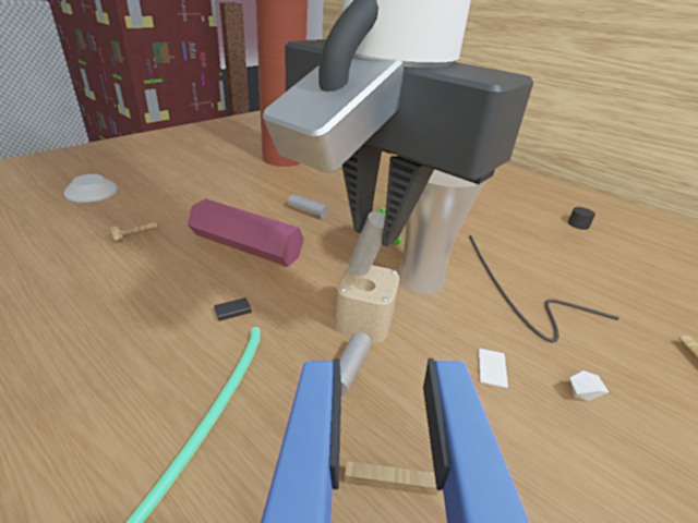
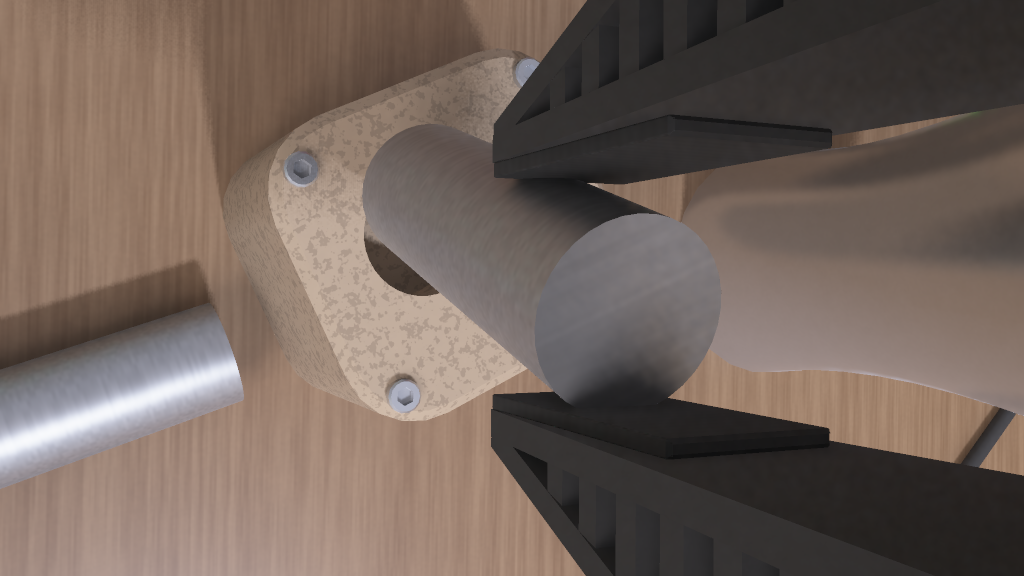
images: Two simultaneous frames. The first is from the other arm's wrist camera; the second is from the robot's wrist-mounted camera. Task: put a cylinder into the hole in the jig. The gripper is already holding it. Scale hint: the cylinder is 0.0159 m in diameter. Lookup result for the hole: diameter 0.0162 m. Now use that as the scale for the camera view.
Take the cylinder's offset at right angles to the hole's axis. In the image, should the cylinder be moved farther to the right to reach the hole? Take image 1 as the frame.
Yes
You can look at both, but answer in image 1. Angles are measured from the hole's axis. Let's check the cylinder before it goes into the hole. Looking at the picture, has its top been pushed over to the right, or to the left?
Right
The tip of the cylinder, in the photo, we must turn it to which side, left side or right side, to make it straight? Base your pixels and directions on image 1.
right
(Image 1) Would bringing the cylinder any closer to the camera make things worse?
Yes
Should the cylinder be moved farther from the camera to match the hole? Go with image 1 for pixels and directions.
Yes
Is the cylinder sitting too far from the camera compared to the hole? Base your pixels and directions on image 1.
No
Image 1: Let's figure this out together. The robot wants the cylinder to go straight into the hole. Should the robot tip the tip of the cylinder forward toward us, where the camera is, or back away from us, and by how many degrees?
Forward toward us, 9.5 degrees.
